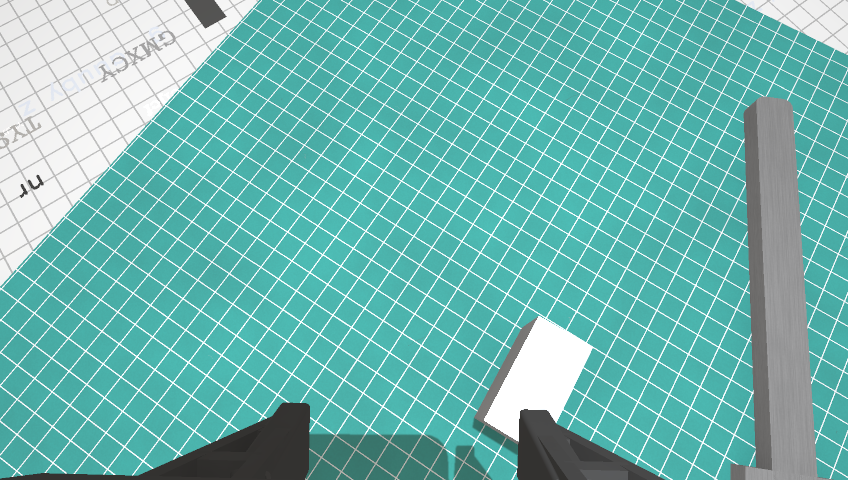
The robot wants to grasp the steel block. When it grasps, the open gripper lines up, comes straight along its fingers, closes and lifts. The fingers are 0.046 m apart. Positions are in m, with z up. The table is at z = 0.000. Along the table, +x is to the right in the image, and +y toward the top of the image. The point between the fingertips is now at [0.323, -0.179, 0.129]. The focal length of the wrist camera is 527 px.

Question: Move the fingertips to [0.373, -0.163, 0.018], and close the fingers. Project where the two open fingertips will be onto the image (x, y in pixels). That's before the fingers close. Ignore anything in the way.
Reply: [476, 382] and [582, 385]

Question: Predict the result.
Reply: It's held firmly, and lifts cleanly.

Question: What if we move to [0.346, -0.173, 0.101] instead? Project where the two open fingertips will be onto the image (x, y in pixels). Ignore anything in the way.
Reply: [412, 410] and [580, 414]

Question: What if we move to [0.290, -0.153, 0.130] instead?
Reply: [175, 320] and [373, 325]

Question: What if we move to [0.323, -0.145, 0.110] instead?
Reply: [330, 302] and [498, 307]

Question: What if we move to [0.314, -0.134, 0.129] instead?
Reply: [285, 245] and [472, 251]
